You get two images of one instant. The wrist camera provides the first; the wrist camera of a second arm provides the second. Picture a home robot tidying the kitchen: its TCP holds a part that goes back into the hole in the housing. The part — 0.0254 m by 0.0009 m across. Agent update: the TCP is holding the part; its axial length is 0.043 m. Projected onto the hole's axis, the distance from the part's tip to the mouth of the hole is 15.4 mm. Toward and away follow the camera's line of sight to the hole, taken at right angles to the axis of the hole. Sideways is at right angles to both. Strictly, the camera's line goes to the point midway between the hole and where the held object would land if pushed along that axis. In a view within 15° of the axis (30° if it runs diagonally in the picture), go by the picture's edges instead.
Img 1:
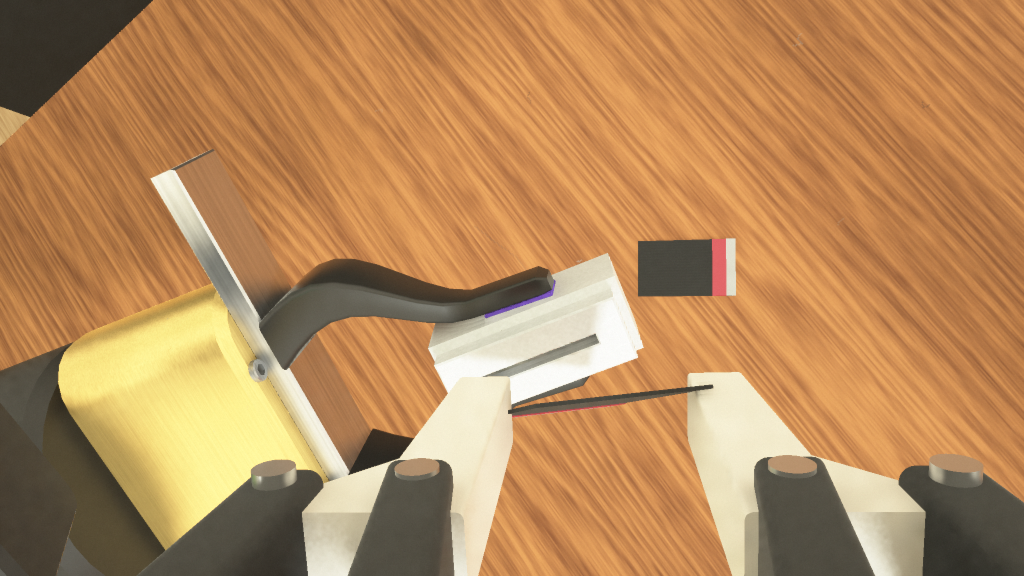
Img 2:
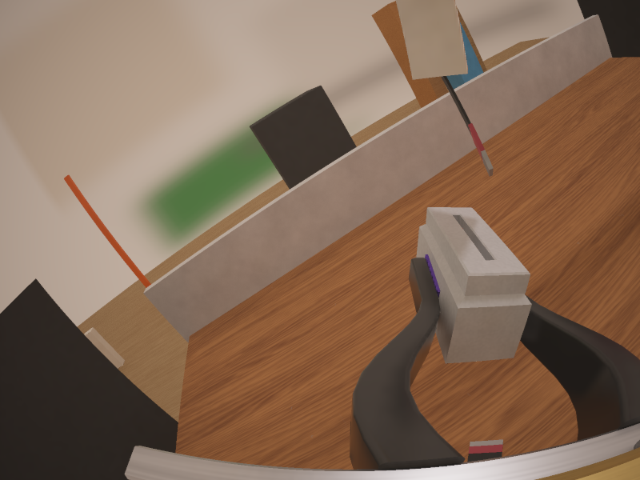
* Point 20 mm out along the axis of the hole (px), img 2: [481, 152]
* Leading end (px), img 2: [491, 173]
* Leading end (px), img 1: [541, 411]
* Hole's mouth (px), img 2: [471, 233]
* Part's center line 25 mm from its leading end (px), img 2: [445, 79]

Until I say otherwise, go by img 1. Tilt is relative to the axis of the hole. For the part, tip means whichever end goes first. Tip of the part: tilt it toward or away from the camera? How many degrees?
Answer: Toward, 32°
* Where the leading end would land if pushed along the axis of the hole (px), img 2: [482, 234]
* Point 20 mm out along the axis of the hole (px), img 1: [536, 411]
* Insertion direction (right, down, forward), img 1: [0.02, -0.36, 0.93]

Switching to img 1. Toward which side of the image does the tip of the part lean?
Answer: Left

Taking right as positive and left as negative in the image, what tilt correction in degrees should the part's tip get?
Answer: 15°

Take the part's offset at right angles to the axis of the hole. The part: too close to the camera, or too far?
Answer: Too far

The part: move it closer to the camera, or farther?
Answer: Closer

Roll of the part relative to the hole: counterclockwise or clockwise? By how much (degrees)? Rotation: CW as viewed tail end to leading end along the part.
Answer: Clockwise, 20°

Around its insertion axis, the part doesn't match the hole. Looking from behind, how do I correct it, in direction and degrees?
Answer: Counter-clockwise by 20°
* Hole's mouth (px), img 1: [535, 362]
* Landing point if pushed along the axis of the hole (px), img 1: [540, 374]
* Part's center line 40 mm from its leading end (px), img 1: [619, 397]
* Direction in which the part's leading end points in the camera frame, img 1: [-0.23, 0.19, 0.95]

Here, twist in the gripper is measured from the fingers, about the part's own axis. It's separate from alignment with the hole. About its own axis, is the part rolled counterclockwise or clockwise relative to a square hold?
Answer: Counterclockwise

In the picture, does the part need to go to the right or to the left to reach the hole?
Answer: It needs to go to the left.

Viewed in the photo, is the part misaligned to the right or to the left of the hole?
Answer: Right

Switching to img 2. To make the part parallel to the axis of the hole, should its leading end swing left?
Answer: Yes
